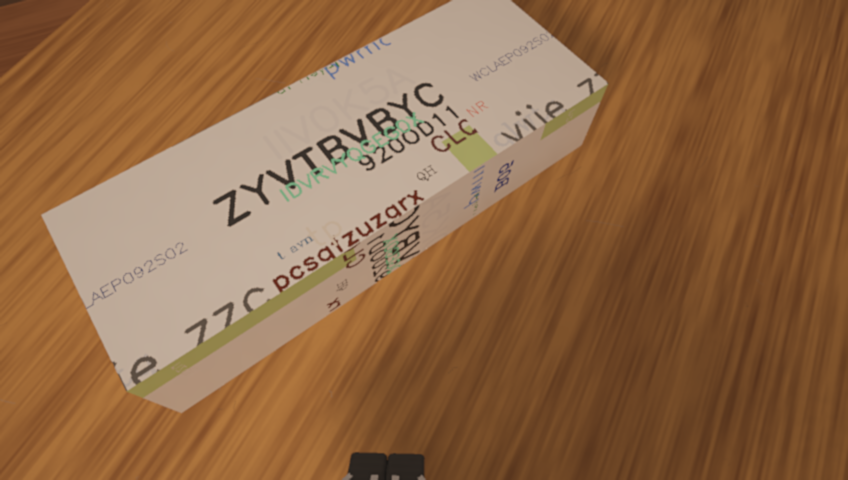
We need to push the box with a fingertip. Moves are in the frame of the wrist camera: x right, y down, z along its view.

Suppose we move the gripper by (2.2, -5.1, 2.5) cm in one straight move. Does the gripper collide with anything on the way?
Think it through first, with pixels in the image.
Path of the gripper's tip: (388, 473) to (460, 281)
Height above the table: 2.4 cm to 2.5 cm
Nothing is in the way.
Answer: No

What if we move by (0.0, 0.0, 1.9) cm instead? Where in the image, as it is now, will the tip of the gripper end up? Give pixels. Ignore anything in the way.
(392, 446)
